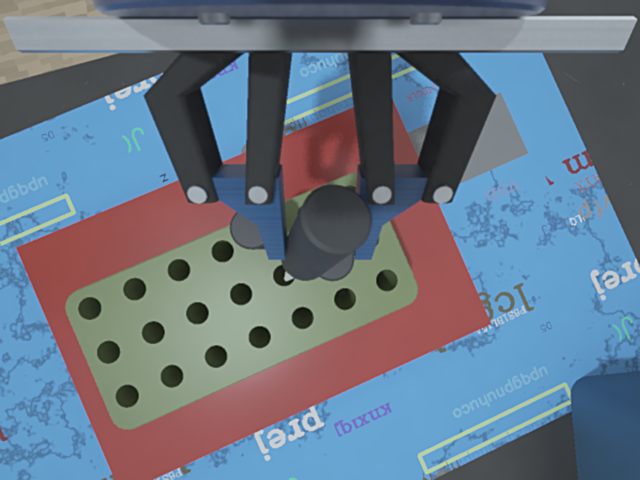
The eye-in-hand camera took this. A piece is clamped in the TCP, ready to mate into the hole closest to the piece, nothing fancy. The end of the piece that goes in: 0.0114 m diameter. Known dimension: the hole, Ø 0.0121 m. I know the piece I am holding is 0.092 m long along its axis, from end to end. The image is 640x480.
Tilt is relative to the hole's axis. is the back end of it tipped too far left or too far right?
right
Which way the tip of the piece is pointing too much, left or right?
It points too much to the left.
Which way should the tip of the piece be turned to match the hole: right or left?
Right
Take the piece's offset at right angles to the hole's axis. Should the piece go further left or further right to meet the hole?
left
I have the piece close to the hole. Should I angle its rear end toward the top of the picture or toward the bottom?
Bottom
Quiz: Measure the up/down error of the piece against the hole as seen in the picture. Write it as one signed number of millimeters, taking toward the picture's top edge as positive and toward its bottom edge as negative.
-1 mm
